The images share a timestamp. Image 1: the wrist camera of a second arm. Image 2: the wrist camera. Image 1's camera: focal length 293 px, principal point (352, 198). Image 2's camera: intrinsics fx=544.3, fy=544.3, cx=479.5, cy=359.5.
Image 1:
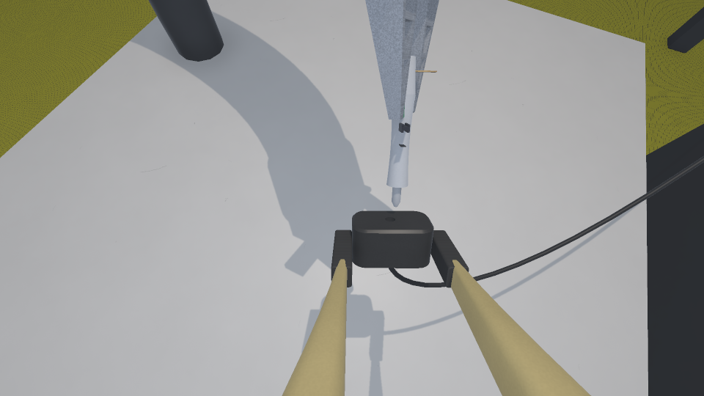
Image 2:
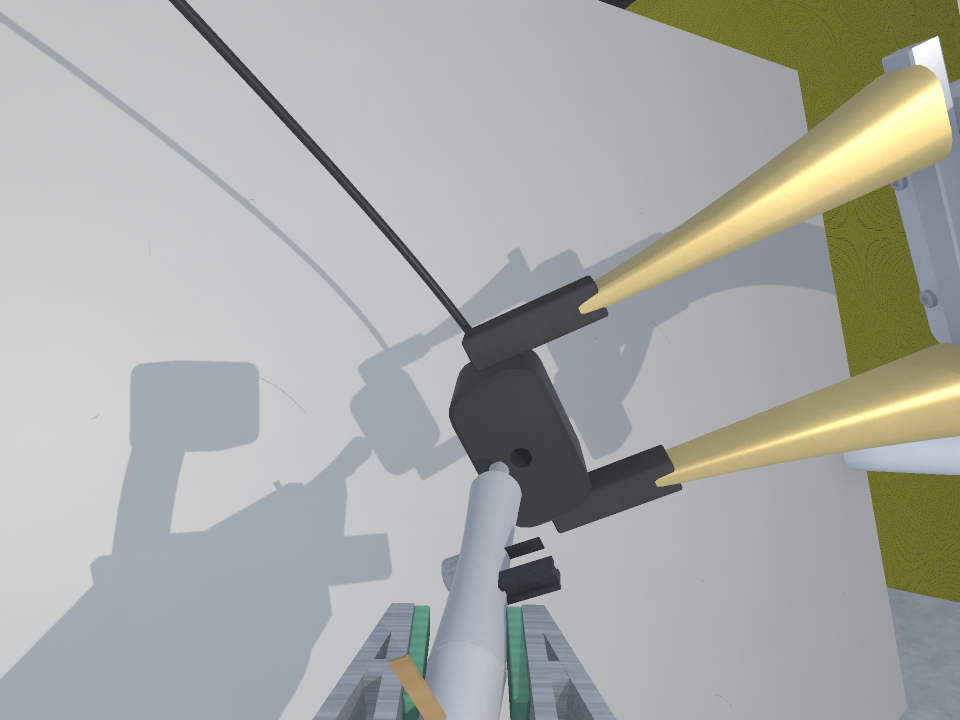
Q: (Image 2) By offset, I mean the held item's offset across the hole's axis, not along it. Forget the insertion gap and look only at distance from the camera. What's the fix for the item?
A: Move it away from the camera.
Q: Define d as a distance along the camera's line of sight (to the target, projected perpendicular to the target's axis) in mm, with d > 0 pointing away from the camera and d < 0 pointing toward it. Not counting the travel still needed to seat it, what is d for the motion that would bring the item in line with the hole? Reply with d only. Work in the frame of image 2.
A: 1.1
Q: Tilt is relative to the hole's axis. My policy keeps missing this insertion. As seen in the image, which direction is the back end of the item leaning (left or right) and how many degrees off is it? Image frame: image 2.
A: Left, 4 degrees
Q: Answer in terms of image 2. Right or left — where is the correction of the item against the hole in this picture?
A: Right
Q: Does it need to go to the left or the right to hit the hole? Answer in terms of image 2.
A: right
